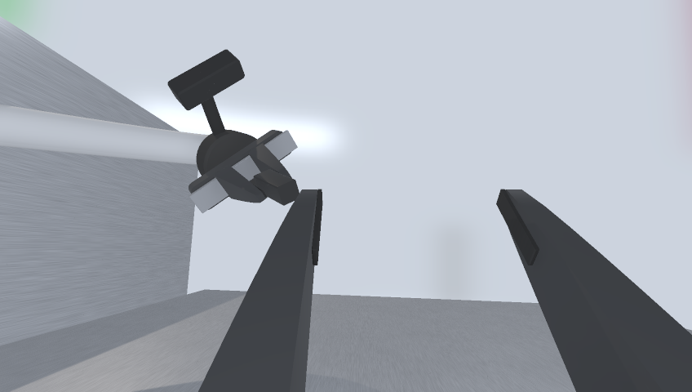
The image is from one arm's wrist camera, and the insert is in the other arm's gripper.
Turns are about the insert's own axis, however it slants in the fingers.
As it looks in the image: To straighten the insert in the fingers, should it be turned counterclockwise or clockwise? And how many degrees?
Counterclockwise, 14 degrees
